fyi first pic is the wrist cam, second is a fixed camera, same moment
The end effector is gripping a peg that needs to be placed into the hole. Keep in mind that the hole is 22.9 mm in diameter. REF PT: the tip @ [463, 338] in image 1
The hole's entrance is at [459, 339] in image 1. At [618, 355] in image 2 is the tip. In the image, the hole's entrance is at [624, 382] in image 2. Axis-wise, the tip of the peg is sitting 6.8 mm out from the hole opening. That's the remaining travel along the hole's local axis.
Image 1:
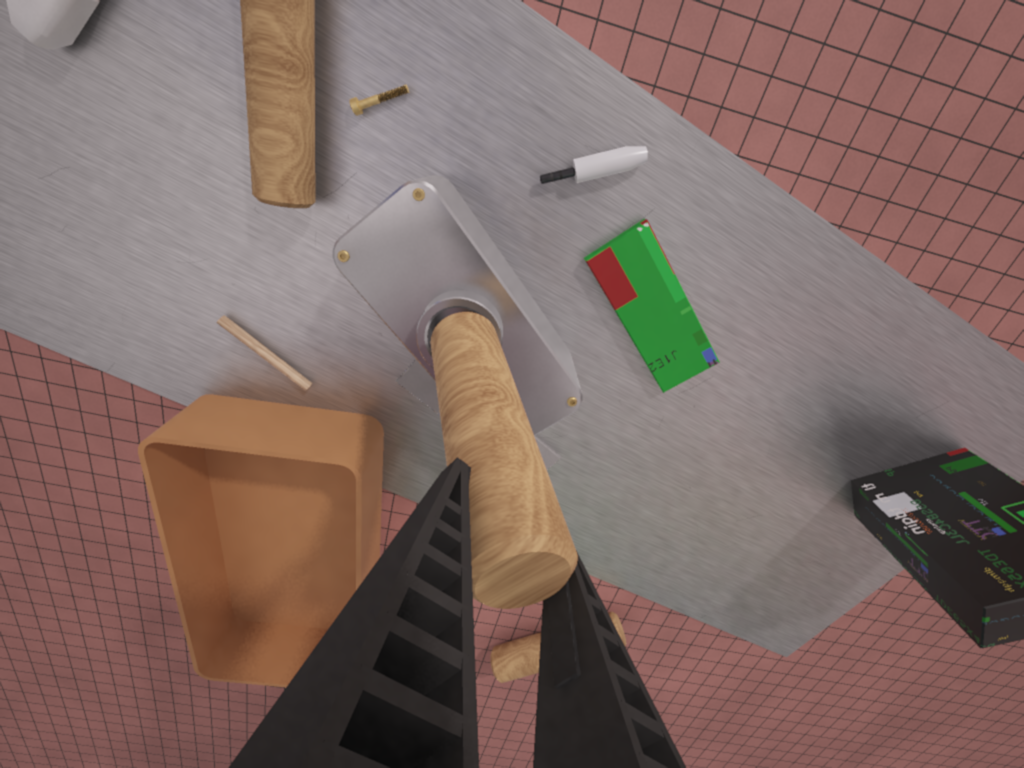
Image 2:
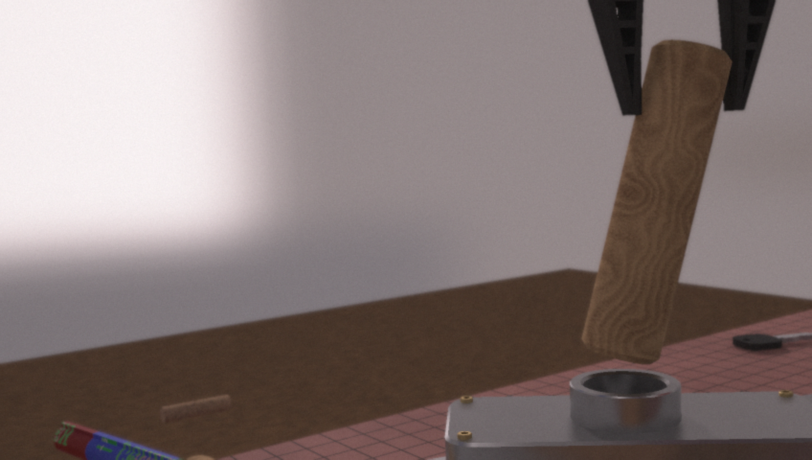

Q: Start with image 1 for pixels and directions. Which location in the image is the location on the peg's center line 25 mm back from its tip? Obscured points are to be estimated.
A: [474, 381]

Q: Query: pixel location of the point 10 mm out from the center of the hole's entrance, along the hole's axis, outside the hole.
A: [456, 350]

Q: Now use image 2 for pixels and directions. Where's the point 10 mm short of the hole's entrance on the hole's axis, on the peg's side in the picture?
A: [623, 347]

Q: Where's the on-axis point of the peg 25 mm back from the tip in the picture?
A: [639, 270]

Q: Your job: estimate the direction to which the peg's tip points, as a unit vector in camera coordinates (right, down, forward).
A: [-0.22, 0.97, 0.05]

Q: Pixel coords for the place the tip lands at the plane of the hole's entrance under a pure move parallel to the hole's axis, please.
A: [619, 378]

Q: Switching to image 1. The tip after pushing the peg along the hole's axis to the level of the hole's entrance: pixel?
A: [465, 331]

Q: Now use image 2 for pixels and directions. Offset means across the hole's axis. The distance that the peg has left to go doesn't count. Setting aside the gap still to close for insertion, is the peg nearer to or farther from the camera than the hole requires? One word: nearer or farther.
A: farther

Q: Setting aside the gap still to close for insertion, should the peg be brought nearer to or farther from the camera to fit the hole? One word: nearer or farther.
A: nearer

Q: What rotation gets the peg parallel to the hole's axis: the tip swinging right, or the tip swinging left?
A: Right

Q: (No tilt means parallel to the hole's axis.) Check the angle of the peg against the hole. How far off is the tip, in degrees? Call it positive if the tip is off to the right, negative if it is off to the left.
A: -14°

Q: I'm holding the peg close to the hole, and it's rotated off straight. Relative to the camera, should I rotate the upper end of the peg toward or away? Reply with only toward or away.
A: toward

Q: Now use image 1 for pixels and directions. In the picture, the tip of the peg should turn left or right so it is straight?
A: right

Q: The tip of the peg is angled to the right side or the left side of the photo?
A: It is angled to the left side.

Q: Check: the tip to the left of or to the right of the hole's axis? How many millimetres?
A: 1 mm right
